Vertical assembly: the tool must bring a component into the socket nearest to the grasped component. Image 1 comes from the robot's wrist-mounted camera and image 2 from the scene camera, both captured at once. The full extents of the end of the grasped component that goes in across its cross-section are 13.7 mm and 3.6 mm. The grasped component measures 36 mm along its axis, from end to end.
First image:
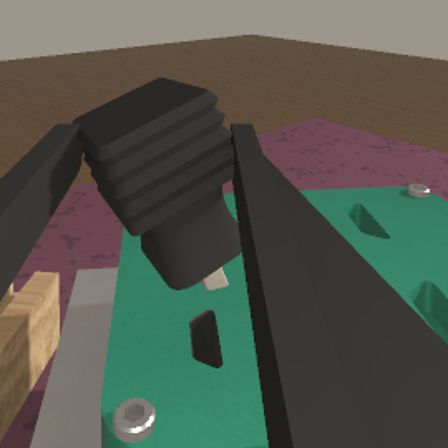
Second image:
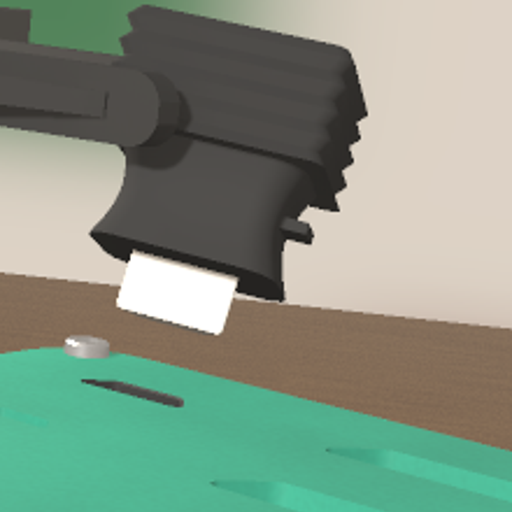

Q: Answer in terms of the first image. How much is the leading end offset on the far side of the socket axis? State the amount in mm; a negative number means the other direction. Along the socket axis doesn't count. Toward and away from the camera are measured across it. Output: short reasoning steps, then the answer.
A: The first image: leading end at [206, 275], socket at [204, 337]
The second image: leading end at [170, 323], socket at [137, 391]
Let g be the gap along the axis, d the offset away from the first image's camera, and s the offset to the right in the first image
s ≈ 0.3 mm
In the first image it looks 10.1 mm out along the axis: 0.8 g + 0.6 d = 10.1
In the second image it looks 8.6 mm out along the axis: 0.98 g - 0.14 d - 0.17 s = 8.6
Solving: g = 9.4 mm, d = 4.3 mm
Answer: 4.3

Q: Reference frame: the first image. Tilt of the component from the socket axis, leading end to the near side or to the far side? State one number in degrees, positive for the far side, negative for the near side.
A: 3

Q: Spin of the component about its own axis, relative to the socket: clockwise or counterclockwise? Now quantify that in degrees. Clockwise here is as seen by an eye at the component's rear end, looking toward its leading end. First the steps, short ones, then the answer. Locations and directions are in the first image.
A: Across its leading end, its midline runs from [198, 280] to [213, 270]
Matched to the socket, that would run from [198, 278] to [214, 271]
So it's rolled about 19° counterclockwise
Answer: Counterclockwise, 19°
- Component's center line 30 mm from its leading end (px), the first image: [147, 135]
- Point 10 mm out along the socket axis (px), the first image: [204, 285]
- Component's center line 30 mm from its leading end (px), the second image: [240, 97]
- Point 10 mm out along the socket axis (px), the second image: [146, 312]
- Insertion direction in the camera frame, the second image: [-0.10, 0.99, 0.10]
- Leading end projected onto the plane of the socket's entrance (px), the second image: [161, 399]
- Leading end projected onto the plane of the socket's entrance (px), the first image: [206, 322]

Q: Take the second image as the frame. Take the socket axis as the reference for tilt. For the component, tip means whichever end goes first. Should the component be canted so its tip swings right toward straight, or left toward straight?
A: Right
